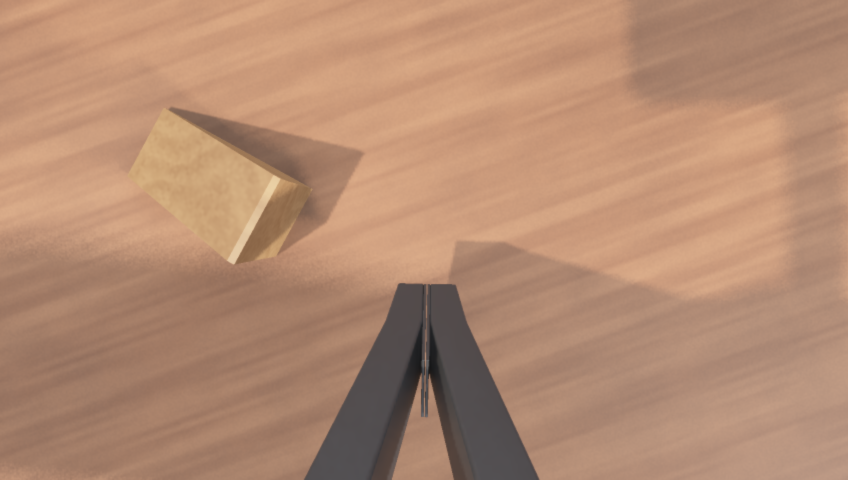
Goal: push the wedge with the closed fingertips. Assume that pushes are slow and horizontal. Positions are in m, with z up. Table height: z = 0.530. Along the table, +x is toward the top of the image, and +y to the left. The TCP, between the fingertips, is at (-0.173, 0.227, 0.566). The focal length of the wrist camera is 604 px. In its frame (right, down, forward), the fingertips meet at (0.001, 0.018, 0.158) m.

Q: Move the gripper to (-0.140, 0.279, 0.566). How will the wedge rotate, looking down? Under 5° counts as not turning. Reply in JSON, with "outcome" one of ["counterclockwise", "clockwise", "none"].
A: {"outcome": "counterclockwise"}
